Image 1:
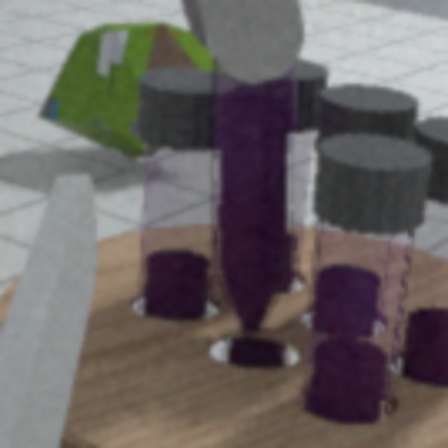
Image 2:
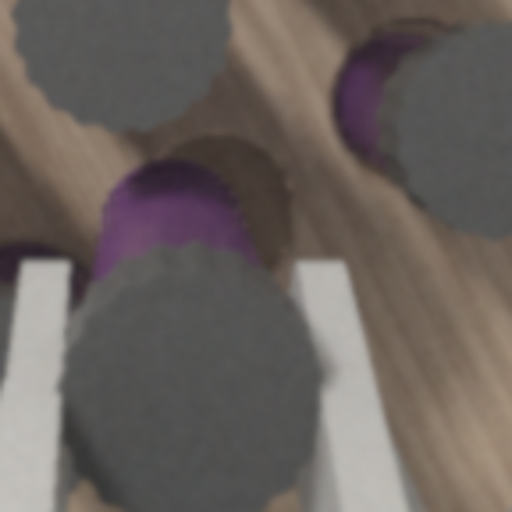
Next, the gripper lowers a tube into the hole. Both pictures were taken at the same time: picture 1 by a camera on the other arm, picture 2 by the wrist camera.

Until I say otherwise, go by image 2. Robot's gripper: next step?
Swing the tube's rear end 2 degrees right and 3 degrees toward the top of the picture, pivoting on its tip. Move the tube 5.0 mm right. Then slide it straight in.
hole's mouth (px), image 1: (255, 347)
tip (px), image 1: (251, 333)
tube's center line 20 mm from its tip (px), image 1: (252, 231)
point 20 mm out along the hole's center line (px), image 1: (264, 245)
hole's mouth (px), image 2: (217, 213)
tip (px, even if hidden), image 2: (169, 210)
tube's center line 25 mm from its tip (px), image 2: (174, 254)
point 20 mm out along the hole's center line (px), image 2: (233, 235)
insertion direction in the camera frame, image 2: [-0.03, -0.17, 0.98]
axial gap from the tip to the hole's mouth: 0.3 mm
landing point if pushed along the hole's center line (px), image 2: (169, 209)
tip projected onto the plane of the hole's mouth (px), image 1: (251, 334)
